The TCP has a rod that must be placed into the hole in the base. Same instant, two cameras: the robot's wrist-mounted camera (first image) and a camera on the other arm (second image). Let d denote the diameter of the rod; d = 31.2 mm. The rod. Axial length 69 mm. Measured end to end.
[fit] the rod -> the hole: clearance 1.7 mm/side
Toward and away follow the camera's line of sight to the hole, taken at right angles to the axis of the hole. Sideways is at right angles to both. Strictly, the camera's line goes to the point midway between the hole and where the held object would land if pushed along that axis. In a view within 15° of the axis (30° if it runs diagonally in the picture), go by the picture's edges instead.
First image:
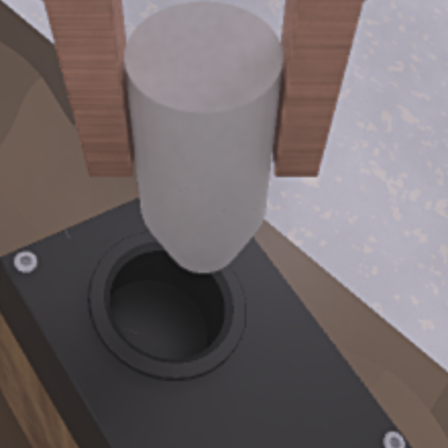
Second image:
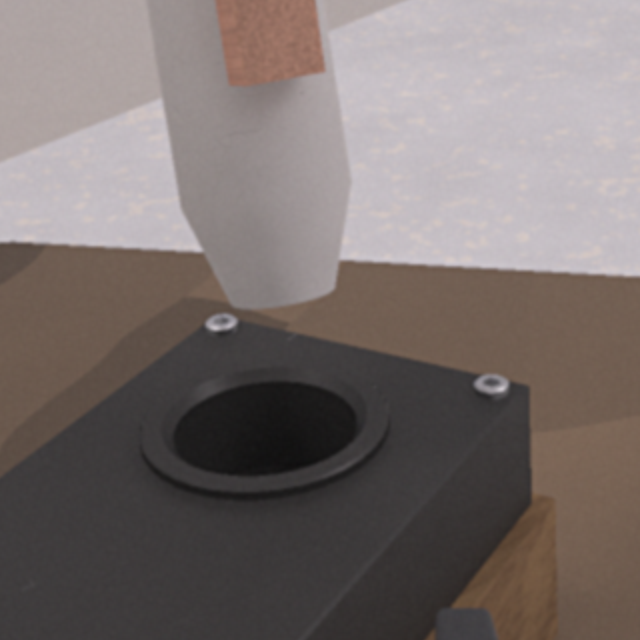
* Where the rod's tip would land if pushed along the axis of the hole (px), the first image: (179, 285)
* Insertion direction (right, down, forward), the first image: [-0.27, 0.57, 0.77]
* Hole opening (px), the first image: (170, 299)
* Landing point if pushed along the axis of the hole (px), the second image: (293, 418)
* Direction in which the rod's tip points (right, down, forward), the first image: [0.00, 0.61, 0.79]
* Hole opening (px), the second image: (264, 418)
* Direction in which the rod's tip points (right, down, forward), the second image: [0.15, 0.98, 0.09]
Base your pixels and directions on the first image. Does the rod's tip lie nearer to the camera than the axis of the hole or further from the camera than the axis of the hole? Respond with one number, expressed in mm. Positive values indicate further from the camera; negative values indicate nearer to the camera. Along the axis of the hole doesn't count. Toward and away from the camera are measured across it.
5
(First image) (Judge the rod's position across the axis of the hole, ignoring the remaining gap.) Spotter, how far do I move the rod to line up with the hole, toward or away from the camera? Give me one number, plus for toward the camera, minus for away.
+5 mm
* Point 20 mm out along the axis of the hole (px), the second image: (255, 323)
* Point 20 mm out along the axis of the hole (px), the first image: (188, 266)
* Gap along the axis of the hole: 26 mm
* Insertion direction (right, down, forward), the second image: [0.05, 0.94, 0.35]
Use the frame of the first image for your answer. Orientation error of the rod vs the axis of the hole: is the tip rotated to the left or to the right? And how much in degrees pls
Right, 15°
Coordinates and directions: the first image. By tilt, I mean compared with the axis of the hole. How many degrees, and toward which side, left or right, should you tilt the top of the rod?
15 degrees, right
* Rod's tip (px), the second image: (283, 295)
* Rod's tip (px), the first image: (203, 241)
